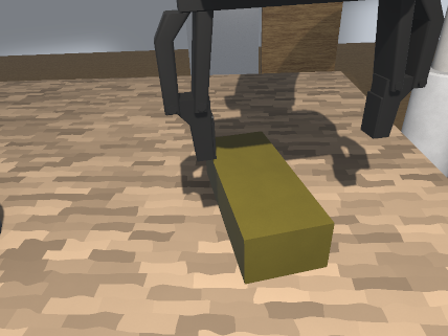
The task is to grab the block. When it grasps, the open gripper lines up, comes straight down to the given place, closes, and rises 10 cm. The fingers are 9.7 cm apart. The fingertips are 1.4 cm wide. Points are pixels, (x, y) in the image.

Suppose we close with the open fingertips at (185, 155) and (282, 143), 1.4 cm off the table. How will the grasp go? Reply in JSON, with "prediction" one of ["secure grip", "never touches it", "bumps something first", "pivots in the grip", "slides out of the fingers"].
{"prediction": "never touches it"}
